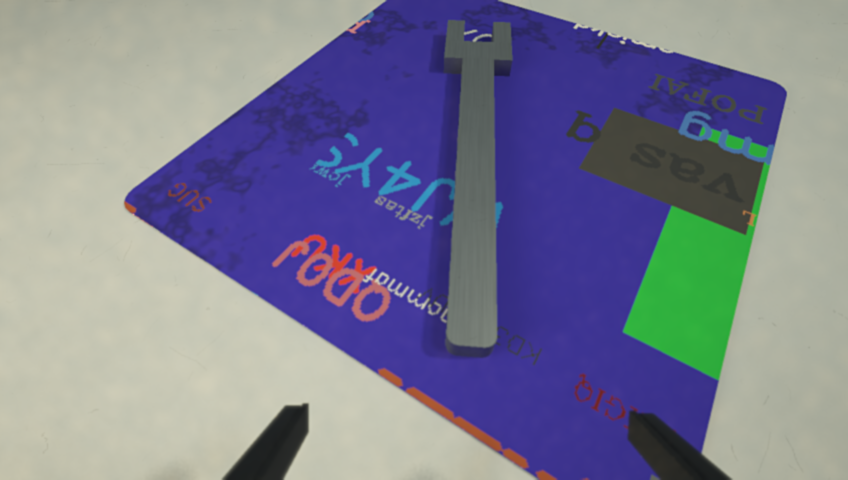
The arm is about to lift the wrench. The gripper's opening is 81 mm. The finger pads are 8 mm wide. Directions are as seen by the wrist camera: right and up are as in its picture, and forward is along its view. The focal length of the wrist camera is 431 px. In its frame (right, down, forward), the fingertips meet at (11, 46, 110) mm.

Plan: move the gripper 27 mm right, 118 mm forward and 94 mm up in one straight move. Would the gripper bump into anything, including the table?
No

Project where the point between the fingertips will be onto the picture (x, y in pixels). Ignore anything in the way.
(496, 149)

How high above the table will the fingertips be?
18 mm
